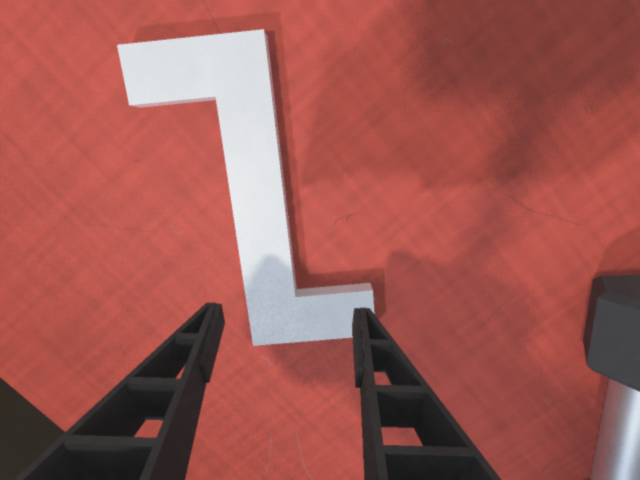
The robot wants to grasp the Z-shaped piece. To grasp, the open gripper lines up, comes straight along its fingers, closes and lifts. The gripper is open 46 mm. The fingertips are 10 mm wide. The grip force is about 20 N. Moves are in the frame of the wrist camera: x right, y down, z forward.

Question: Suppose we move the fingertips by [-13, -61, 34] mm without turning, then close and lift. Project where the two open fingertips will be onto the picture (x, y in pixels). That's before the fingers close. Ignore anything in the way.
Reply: [213, 162] and [316, 165]

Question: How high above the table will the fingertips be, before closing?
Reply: 7 mm

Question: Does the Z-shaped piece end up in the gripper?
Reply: Yes
